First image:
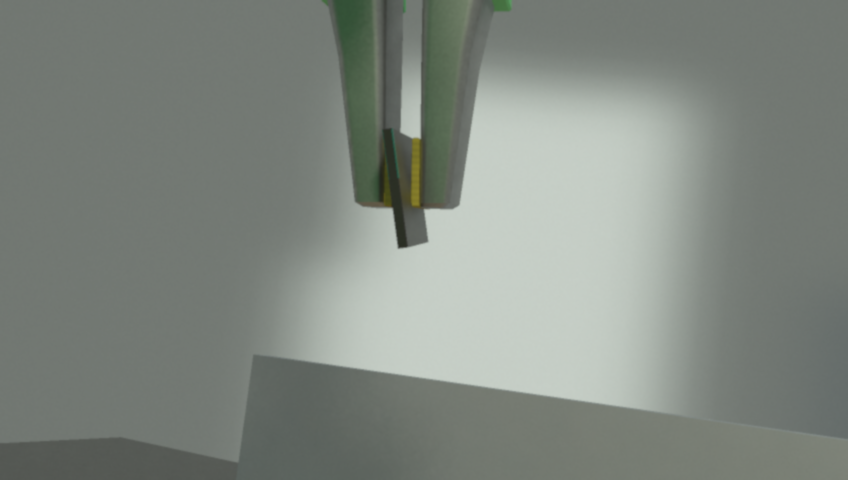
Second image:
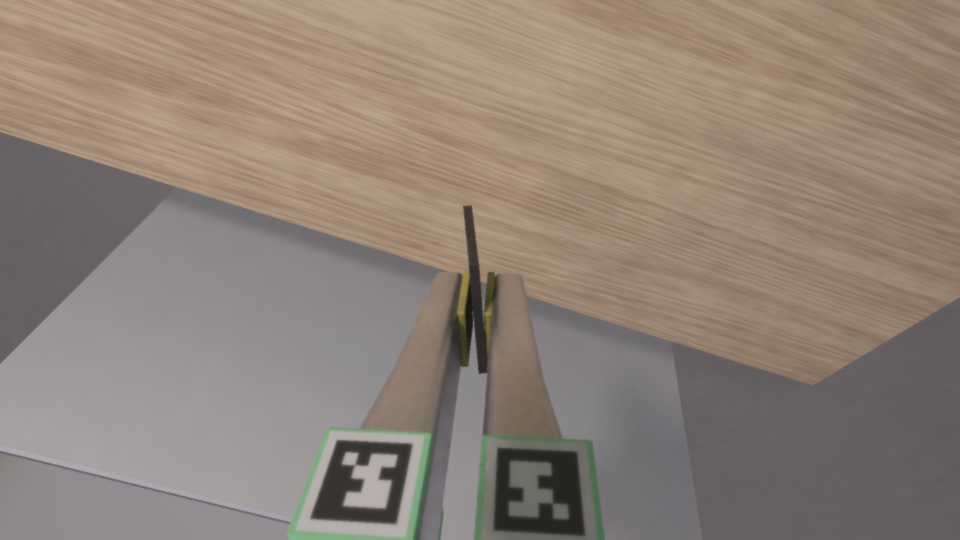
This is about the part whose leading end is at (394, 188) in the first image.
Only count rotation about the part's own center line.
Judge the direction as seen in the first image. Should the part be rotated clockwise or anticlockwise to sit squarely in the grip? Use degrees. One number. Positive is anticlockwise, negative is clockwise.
-8
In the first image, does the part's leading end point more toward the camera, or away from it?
toward
